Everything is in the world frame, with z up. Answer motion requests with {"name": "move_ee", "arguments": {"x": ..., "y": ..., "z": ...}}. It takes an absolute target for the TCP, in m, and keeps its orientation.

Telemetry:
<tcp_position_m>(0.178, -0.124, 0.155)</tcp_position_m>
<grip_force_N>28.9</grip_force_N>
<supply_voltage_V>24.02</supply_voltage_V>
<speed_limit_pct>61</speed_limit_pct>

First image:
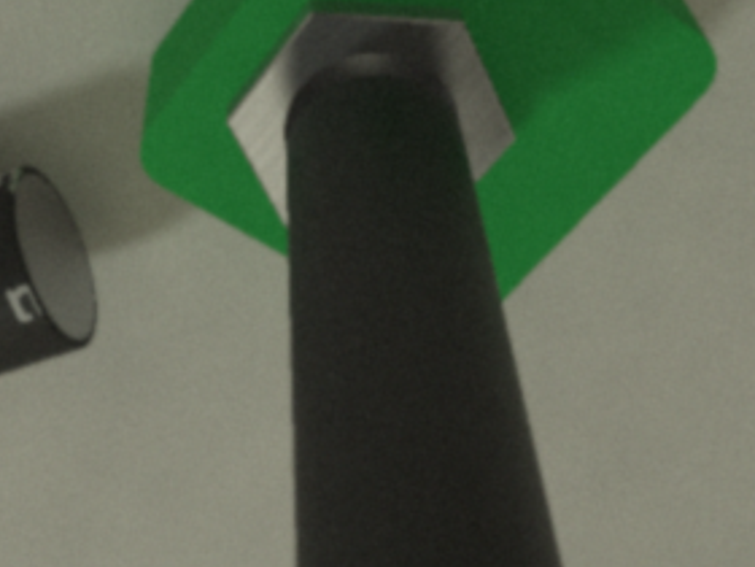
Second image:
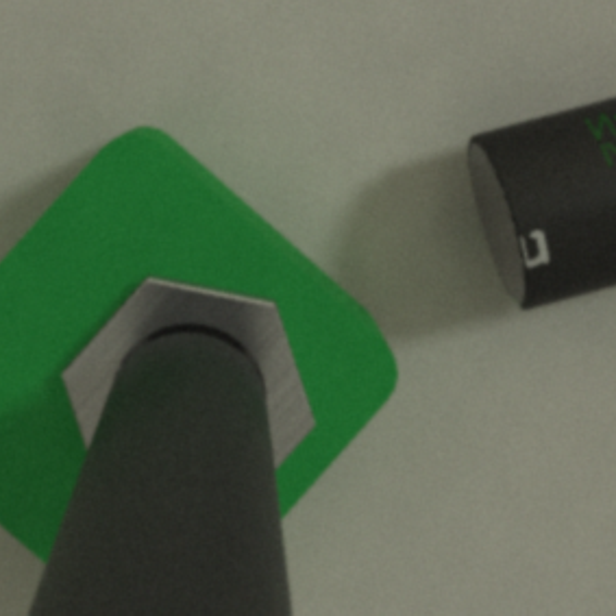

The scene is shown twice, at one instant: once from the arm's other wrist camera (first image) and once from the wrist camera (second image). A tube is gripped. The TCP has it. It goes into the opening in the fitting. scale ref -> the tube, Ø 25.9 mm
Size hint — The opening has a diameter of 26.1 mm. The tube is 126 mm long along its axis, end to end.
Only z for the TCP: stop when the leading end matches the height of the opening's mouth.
{"name": "move_ee", "arguments": {"x": 0.178, "y": -0.124, "z": 0.149}}
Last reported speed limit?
61%
